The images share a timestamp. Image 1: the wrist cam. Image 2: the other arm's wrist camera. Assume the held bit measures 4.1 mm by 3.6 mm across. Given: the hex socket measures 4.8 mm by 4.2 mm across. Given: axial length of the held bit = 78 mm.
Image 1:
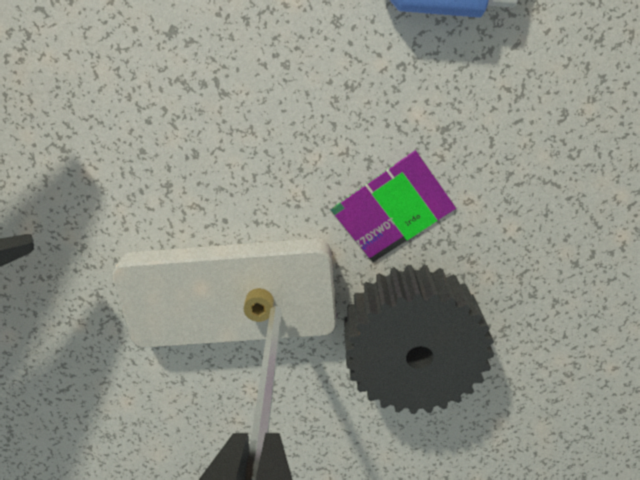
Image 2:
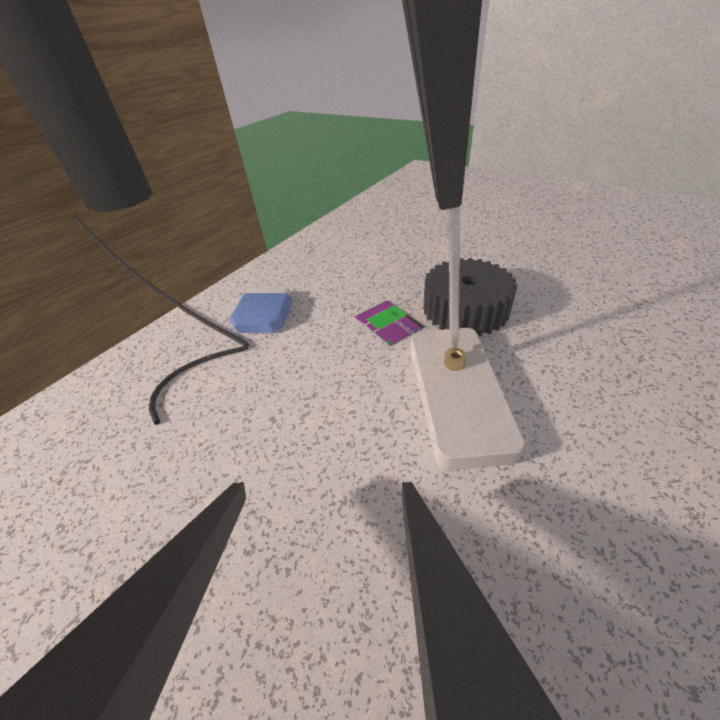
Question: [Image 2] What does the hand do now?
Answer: Tilt the held bit's tail end 6° right, pivoting on its leading end. Turn it 4° counterclockwise, as seen from its tail end. Move the held bit 1 mm right and 6 mm towards the camera. Then guide it straight in.
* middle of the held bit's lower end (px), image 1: (276, 310)
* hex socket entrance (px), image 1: (257, 309)
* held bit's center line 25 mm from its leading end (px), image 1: (271, 349)
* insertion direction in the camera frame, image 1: [0.01, -0.43, 0.90]
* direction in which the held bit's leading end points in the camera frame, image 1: [-0.02, -0.34, 0.94]
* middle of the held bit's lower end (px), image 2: (454, 345)
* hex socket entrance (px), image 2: (455, 354)
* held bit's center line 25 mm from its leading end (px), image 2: (454, 302)
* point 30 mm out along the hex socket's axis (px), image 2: (463, 302)
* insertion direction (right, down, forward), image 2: [0.07, 0.72, 0.70]
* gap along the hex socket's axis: 0 mm
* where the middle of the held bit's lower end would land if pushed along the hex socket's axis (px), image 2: (454, 345)
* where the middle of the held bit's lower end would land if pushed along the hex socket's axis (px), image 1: (276, 310)
